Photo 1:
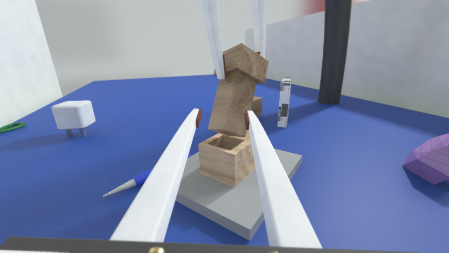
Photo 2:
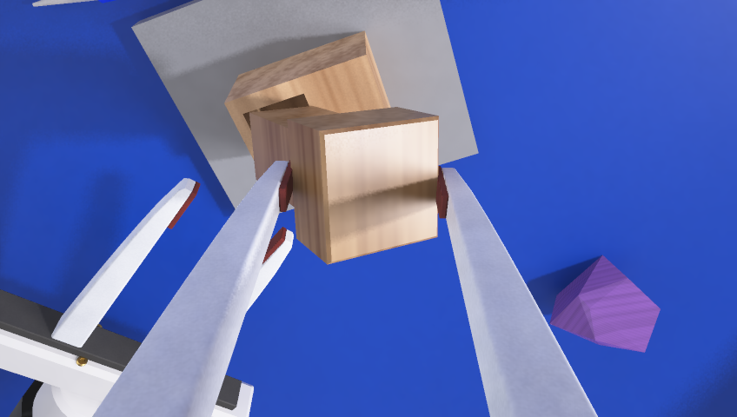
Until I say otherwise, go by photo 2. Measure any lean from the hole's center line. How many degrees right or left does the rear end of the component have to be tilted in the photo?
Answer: 22° left.
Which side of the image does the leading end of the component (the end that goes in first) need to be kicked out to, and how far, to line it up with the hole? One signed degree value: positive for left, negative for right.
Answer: -22°
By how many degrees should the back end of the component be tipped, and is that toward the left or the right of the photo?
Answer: 22°, toward the left.
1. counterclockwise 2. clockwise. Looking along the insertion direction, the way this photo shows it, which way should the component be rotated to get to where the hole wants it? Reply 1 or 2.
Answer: 1
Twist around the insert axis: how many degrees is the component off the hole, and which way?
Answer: 21°, clockwise
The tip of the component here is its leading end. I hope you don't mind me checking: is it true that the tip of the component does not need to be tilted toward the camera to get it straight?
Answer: No
